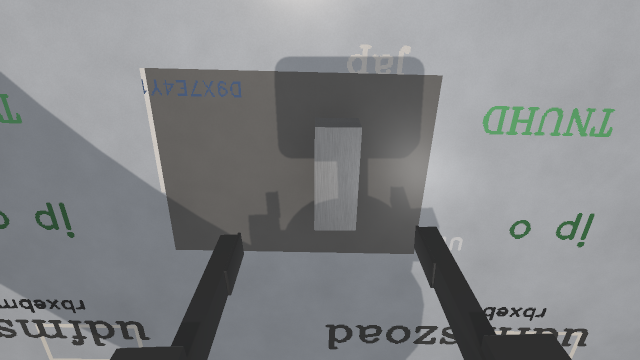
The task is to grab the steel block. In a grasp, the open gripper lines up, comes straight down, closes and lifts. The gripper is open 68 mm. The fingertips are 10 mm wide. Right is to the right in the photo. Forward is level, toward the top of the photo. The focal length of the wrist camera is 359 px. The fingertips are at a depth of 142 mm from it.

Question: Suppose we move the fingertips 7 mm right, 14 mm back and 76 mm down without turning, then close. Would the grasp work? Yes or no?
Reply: No

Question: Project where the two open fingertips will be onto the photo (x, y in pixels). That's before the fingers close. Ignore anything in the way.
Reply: (279, 190) and (392, 185)

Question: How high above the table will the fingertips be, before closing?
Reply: 28 mm
